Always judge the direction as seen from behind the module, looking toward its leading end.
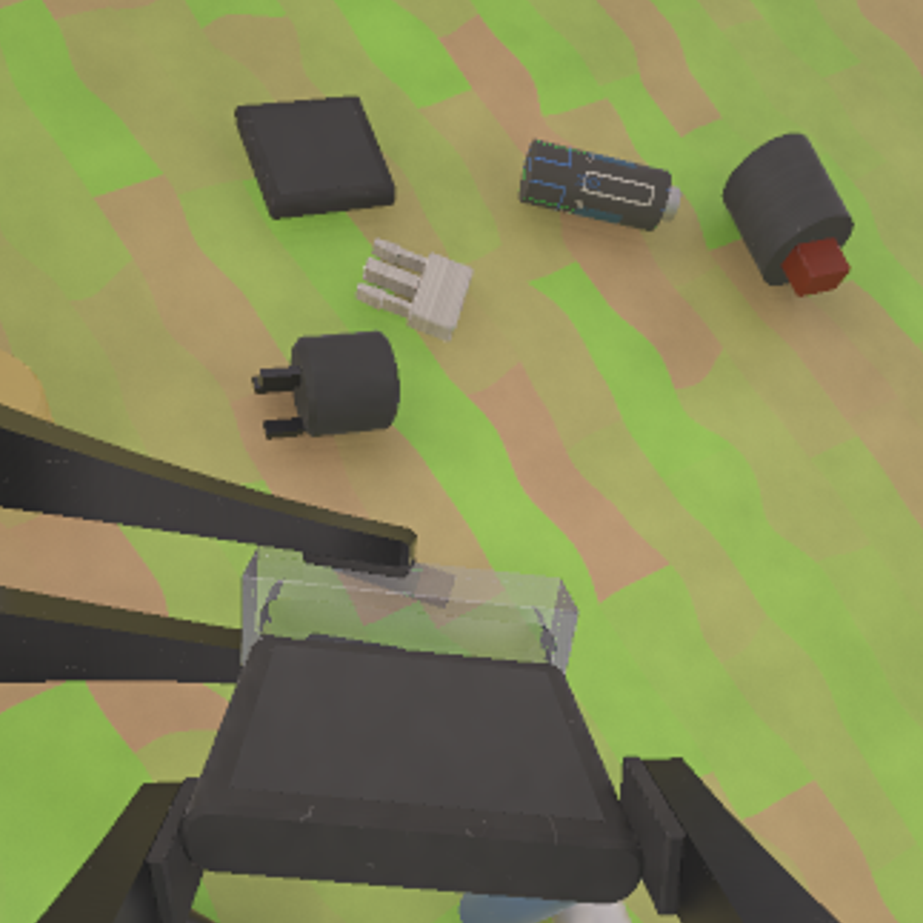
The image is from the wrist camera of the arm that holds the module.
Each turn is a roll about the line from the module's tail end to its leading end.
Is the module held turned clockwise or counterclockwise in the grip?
Clockwise

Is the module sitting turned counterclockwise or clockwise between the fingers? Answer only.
Clockwise
